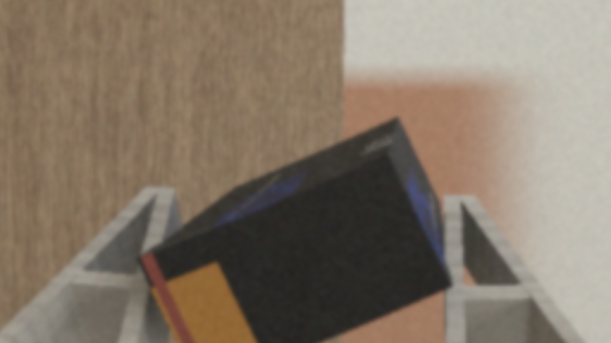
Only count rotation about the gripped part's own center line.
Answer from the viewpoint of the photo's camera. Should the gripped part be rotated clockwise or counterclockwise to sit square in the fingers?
clockwise
